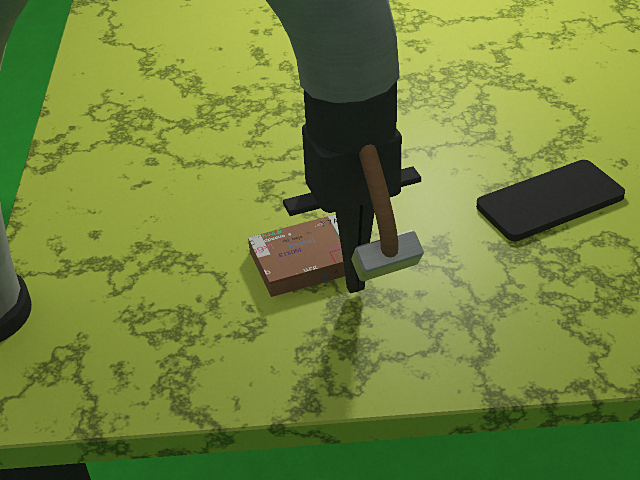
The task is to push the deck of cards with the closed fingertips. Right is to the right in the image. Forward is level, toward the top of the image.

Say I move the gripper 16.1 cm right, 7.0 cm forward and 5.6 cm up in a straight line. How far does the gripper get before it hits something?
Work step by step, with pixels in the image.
Path of the gripper's tip: (355, 289) to (525, 187)
Height above the table: 0.6 cm to 6.2 cm
Nothing is in the way.
Answer: All the way
